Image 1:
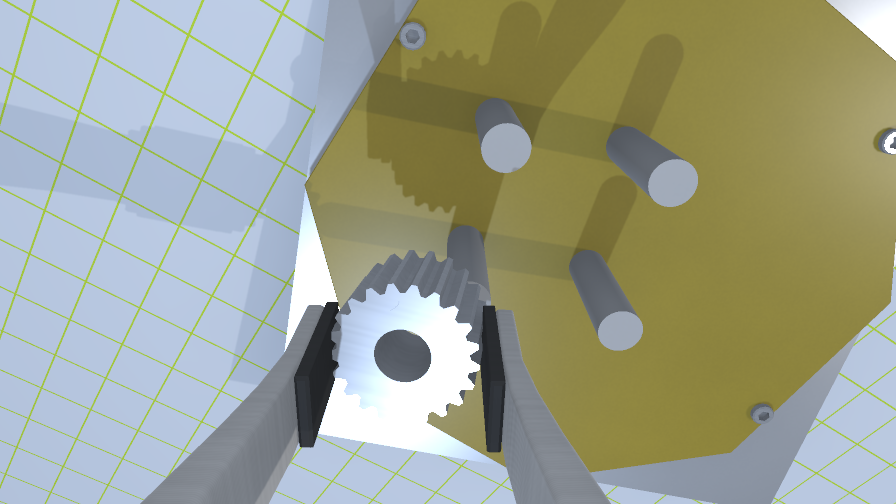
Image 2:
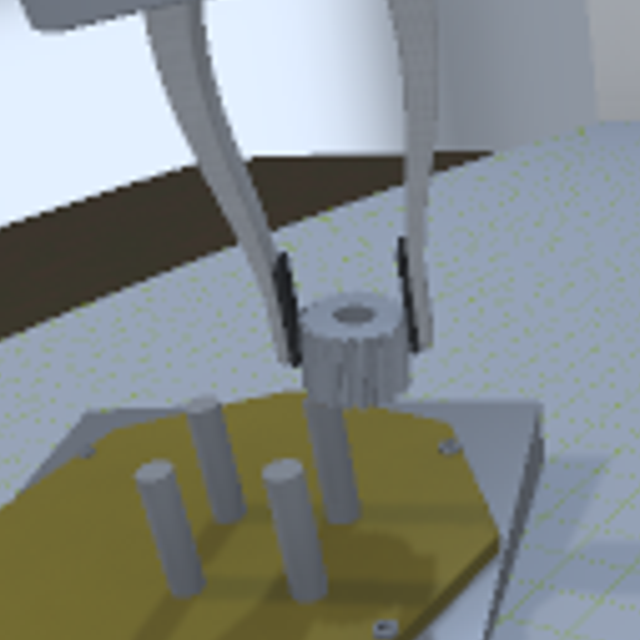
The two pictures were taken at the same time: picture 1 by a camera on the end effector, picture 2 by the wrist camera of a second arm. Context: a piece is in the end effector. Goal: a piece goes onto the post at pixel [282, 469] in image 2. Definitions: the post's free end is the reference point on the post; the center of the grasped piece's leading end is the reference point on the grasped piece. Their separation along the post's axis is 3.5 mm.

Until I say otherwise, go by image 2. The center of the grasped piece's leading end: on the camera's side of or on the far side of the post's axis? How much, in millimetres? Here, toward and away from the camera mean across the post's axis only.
Far side, 29 mm
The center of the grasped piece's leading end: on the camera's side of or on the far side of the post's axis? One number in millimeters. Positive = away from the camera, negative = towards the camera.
29
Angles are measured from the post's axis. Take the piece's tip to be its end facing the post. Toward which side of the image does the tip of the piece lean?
Left
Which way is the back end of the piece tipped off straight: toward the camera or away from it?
The back end is tipped toward the camera.
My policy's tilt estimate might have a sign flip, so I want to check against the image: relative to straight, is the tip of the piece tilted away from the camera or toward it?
The tip is tilted away from the camera.
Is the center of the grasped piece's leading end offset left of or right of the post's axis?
Right
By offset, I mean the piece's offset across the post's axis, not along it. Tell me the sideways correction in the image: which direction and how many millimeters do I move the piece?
Left, 21 mm
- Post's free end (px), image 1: (506, 148)
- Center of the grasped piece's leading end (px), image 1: (420, 313)
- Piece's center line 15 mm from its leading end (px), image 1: (406, 347)
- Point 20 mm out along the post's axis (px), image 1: (516, 176)
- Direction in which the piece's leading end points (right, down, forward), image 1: [0.13, -0.30, 0.94]
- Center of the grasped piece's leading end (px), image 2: (357, 381)
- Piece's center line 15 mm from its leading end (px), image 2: (354, 327)
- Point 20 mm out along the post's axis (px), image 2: (264, 390)
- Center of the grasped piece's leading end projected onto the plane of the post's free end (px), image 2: (359, 394)
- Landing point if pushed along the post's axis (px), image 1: (421, 305)
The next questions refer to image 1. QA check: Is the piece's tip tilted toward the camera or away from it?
The tip is tilted 4.1° away from the camera.
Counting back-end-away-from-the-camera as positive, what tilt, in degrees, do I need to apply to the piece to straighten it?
4.1 degrees
